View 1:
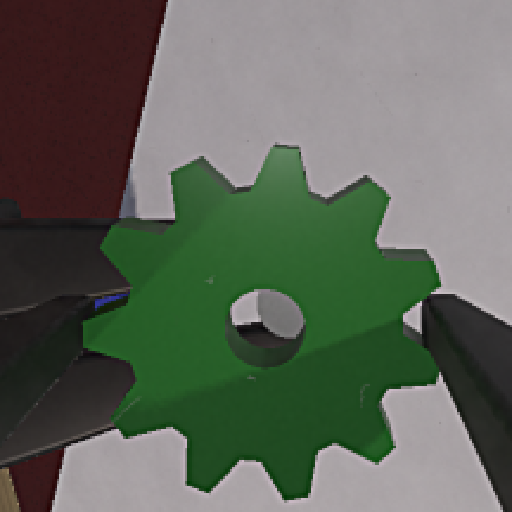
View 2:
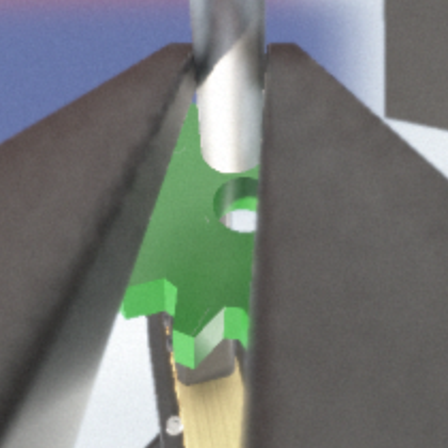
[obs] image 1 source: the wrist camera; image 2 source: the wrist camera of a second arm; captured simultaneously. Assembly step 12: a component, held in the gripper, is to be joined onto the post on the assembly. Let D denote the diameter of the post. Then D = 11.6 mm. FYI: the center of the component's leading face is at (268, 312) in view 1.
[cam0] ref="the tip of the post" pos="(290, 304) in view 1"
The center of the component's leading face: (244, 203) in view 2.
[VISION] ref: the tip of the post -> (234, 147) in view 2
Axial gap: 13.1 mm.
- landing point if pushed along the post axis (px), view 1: (278, 298)
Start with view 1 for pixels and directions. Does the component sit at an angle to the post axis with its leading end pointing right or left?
left
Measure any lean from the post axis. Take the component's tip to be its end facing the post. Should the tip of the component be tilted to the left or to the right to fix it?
The tip should be tilted to the right.
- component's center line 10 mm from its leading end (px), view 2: (242, 234)
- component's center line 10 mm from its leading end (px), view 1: (265, 328)
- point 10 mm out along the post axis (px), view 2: (235, 185)
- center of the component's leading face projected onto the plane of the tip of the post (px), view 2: (243, 154)
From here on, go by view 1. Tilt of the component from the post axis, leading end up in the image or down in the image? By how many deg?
3 degrees up
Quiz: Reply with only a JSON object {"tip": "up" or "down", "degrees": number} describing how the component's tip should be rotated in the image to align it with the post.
{"tip": "down", "degrees": 3}
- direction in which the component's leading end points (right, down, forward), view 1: [-0.02, -0.12, 0.99]
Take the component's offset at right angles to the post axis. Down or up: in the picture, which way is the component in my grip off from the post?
up
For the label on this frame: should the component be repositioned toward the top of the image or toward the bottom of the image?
Bottom
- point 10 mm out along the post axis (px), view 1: (283, 315)
